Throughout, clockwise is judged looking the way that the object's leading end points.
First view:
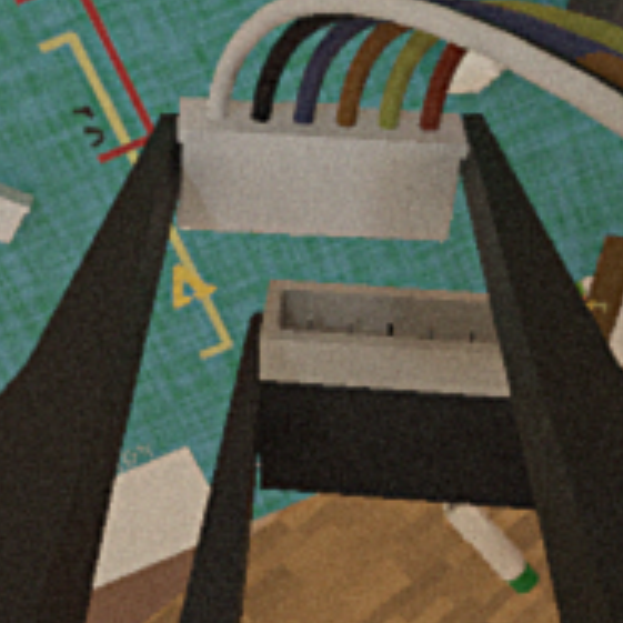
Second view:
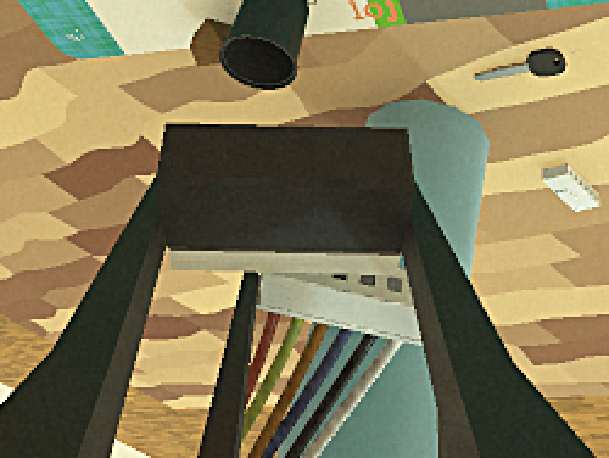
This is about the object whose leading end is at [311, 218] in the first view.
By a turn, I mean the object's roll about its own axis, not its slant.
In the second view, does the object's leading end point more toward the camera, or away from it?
Toward
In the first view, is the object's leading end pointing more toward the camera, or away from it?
Away
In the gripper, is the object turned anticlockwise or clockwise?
Anticlockwise
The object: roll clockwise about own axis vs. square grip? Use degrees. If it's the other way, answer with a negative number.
-5.5
